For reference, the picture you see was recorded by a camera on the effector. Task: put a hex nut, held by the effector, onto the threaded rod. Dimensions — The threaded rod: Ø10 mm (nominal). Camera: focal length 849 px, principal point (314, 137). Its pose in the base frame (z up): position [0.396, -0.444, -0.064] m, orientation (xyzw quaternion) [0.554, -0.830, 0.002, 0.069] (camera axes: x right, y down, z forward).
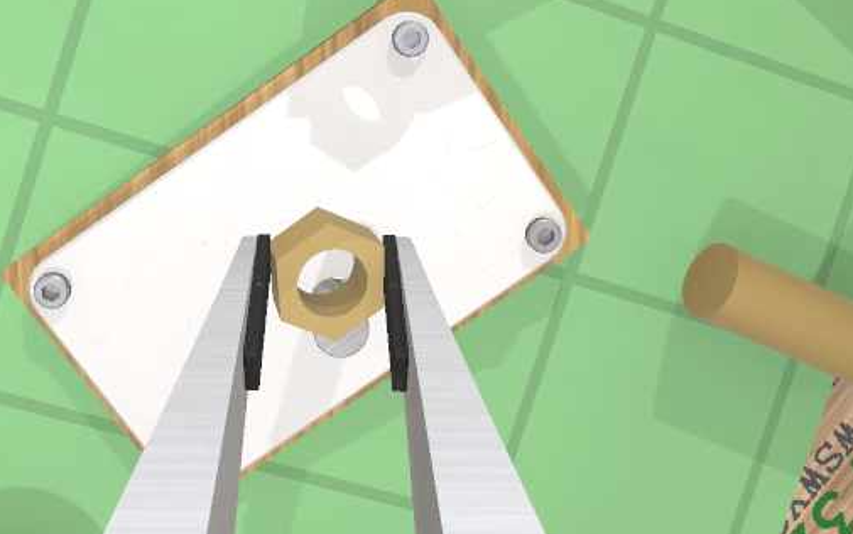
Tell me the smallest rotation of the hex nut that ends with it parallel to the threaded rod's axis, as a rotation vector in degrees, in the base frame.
[-6, 8, -1]
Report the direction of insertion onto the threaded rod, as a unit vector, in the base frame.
[0.02, -0.09, -1.00]
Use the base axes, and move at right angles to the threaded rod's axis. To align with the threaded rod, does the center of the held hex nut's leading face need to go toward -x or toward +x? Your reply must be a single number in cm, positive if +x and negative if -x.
-1.56
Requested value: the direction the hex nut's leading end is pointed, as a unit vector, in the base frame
[0.16, 0.02, -0.99]
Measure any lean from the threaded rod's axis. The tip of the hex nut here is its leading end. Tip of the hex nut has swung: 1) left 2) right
1
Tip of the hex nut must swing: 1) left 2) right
2
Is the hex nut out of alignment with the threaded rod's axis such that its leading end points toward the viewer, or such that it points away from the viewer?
toward
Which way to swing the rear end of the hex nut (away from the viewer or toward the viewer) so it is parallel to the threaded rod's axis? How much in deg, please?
7° toward
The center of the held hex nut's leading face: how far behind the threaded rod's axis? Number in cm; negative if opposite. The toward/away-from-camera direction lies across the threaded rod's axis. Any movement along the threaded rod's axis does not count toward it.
-1.57
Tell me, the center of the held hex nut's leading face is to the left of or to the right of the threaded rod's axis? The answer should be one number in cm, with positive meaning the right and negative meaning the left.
-0.12
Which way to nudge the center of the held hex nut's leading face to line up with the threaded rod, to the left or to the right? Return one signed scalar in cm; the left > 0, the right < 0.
-0.12
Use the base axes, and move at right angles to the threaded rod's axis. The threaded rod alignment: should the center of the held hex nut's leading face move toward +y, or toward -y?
+y
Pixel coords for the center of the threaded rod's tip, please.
(341, 331)
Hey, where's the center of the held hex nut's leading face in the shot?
(321, 262)
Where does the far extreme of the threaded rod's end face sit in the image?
(346, 357)
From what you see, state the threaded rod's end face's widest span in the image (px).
56
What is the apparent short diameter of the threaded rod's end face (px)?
54
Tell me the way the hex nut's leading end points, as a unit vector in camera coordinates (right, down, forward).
[-0.19, -0.21, 0.96]
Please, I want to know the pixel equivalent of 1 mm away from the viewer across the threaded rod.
5.6
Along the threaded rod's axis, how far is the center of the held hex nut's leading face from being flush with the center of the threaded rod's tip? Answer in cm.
1.12 cm
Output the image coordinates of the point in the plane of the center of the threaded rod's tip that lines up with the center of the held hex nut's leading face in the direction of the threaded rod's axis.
(317, 244)
